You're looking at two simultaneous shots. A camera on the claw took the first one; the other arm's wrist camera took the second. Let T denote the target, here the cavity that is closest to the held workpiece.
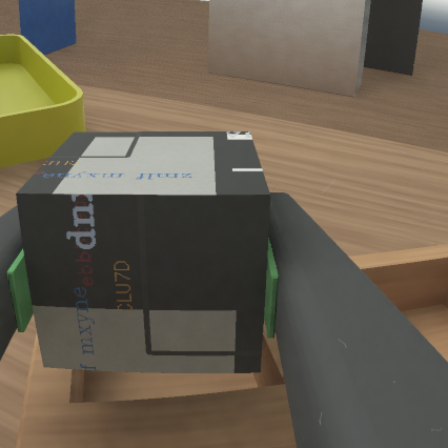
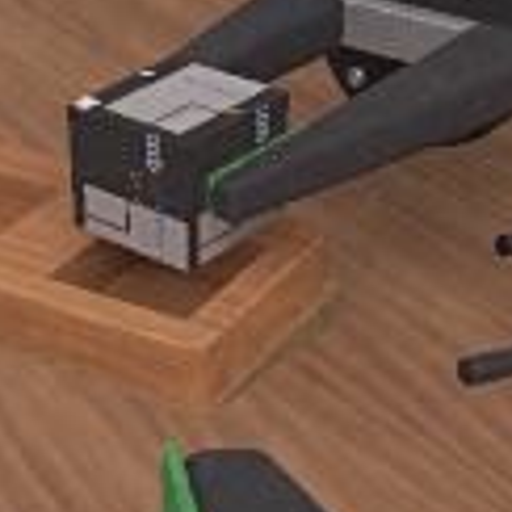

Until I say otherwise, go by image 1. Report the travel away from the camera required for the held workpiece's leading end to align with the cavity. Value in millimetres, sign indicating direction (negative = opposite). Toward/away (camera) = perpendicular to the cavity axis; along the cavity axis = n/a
5.9
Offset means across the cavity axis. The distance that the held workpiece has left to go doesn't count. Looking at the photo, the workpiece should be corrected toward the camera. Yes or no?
No
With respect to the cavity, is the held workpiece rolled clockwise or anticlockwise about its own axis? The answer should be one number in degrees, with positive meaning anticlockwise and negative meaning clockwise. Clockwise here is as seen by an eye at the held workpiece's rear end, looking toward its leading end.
-9
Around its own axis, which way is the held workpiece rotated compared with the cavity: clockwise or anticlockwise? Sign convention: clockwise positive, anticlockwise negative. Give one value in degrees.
9
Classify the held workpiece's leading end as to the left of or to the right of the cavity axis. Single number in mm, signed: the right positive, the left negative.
-1.7
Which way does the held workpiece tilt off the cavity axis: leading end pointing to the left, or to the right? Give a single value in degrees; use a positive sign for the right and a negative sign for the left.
0
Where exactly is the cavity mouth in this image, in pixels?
(168, 334)
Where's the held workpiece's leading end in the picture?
(158, 313)
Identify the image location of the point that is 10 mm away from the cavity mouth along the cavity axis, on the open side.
(166, 292)
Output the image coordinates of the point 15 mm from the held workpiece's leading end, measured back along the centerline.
(154, 239)
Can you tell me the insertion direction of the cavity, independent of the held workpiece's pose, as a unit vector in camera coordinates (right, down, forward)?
[0.00, 0.95, 0.30]
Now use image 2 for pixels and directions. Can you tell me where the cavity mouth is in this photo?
(159, 261)
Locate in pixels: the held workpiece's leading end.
(179, 219)
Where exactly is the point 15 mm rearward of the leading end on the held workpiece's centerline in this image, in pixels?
(178, 159)
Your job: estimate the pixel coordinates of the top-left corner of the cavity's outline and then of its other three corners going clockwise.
(46, 277), (135, 209), (270, 246), (186, 321)
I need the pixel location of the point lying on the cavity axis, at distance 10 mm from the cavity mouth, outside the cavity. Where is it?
(158, 223)
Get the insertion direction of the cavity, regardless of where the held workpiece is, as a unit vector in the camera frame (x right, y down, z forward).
[0.07, 0.83, 0.56]
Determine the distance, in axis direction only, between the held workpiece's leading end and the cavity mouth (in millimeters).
9.0
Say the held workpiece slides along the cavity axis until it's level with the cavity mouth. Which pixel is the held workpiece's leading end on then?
(179, 253)
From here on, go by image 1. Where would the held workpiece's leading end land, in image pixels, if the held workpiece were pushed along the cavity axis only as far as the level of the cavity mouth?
(160, 352)
